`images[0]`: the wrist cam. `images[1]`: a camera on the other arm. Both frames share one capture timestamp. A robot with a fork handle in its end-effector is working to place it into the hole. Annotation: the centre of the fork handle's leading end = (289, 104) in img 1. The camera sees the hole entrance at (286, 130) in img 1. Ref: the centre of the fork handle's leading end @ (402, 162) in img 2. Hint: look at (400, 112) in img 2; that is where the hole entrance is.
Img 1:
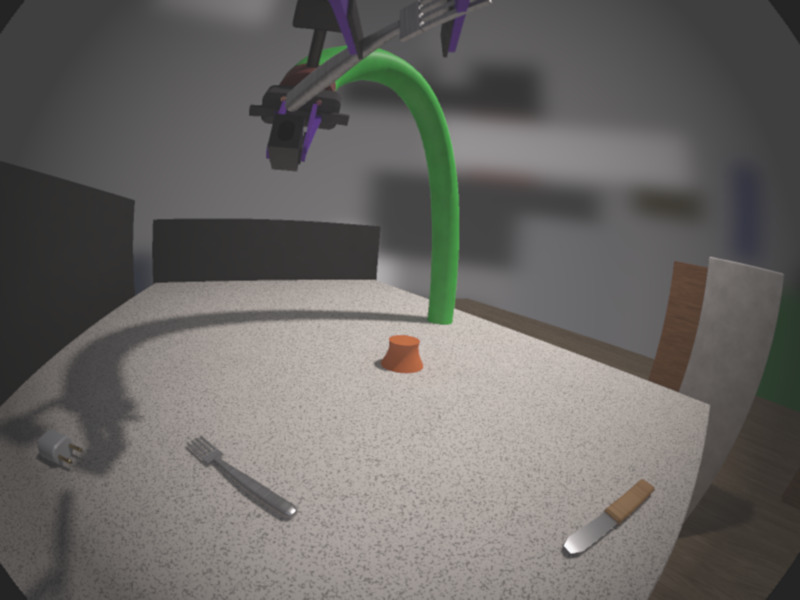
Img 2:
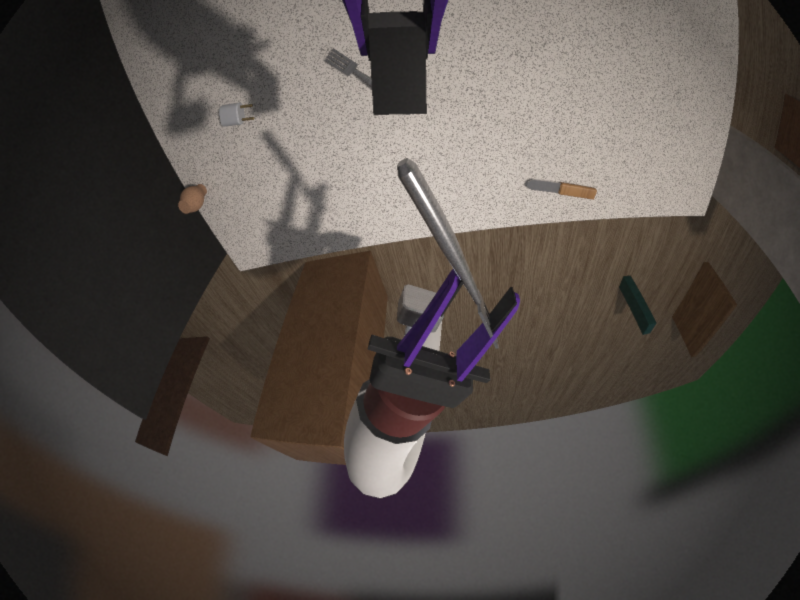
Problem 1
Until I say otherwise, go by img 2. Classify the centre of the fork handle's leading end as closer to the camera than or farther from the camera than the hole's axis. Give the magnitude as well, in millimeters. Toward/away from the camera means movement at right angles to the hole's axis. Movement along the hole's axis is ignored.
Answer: closer, 7.3 mm

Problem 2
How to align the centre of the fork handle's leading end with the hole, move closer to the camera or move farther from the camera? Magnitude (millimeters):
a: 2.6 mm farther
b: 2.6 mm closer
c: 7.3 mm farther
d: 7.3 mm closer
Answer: c
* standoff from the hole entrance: 21.4 mm
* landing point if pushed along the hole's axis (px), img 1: (288, 121)
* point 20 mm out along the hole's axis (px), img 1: (286, 115)
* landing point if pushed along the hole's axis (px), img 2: (400, 113)
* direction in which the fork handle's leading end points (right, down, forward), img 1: [-0.73, -0.10, 0.68]

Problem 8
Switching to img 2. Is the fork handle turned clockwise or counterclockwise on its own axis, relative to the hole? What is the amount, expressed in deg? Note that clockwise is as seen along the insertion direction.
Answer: counterclockwise, 7°

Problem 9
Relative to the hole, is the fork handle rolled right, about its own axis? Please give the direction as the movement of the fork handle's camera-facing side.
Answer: no
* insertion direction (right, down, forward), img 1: [-0.33, -0.06, 0.94]

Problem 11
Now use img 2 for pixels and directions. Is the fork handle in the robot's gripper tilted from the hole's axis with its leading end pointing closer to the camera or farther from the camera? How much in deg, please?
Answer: closer, 2°
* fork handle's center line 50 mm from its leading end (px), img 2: (451, 248)

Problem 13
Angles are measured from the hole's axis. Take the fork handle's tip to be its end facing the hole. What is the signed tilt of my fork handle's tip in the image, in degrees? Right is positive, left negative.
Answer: -28°

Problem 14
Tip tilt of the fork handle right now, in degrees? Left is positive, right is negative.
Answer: +28°
